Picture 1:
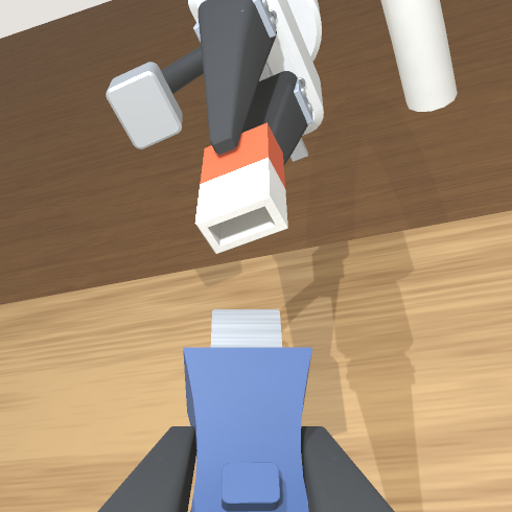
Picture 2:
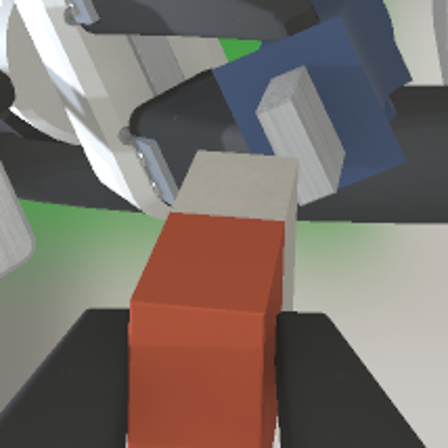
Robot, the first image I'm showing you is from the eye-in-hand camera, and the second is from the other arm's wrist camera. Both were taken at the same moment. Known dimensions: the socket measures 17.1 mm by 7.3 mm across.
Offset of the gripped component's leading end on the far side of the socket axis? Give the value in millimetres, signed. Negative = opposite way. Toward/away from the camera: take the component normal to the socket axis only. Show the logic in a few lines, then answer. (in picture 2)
Picture 2: tip at [295, 153], socket at [245, 238]
Picture 1: tip at [245, 317], socket at [241, 226]
Let g be the gap along the axis, d the offset away from picture 2's camera, and s the offset to the right in picture 2
s ≈ 3.6 mm
In picture 2 it looks 13.5 mm out along the axis: 0.43 g - 0.9 d + 0.03 s = 13.5
In picture 1 it looks 21.2 mm out along the axis: 0.63 g - 0.49 d + 0.61 s = 21.2
Solving: g = 29.6 mm, d = -0.7 mm
Answer: -0.7
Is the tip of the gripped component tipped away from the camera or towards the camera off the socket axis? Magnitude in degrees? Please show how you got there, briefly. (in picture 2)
Tip at [295, 153]
50 mm back along its center line: [326, 61]
If it were straight, that would be at [316, 58]
The difference has a component of 0.0 px away from the camera
At about 5.18 px/mm, that's 0.0 / 5.18 = 0.0 mm
Its tail end leans asin(0.0 / 50) = 0° that way
Answer: 0°
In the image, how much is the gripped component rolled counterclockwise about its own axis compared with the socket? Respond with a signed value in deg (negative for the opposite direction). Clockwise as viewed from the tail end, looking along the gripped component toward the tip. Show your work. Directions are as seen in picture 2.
Across its tip, its midline runs from [278, 160] to [312, 146]
Matched to the socket, that would run from [276, 152] to [314, 155]
So it's rolled about 27° clockwise
Answer: -27
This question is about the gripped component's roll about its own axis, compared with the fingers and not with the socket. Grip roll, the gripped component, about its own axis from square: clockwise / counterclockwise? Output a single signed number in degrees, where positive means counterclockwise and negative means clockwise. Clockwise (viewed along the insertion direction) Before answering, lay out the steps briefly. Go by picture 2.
Across its tip, its midline runs from [278, 160] to [312, 146]
Square in the fingers, that would run from [278, 160] to [312, 147]
So it's rolled about 1° clockwise
Answer: -1
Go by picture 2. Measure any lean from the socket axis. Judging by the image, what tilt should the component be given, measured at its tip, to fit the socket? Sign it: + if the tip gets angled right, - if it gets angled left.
2°
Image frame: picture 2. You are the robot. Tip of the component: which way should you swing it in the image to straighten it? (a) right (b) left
a
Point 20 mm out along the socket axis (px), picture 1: [240, 278]
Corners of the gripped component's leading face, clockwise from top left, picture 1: [214, 309], [277, 309], [276, 325], [214, 324]
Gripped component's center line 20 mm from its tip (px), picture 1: [246, 390]
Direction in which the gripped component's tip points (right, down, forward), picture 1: [-0.04, -0.64, 0.77]
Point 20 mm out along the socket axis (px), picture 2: [263, 177]
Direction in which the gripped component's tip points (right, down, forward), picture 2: [-0.17, 0.14, -0.98]
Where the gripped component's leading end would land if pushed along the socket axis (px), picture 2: [276, 240]
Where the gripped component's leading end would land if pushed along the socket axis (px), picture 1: [247, 236]
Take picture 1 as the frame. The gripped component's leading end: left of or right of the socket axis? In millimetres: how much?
1.5 mm right
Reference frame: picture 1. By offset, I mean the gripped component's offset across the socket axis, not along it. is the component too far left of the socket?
no
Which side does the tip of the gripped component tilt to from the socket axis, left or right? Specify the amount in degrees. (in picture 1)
1° left
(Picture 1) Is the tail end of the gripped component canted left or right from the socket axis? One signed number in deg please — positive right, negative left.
1
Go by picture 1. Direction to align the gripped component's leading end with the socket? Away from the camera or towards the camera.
Towards
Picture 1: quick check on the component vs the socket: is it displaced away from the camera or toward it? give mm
away from the camera, 3.4 mm
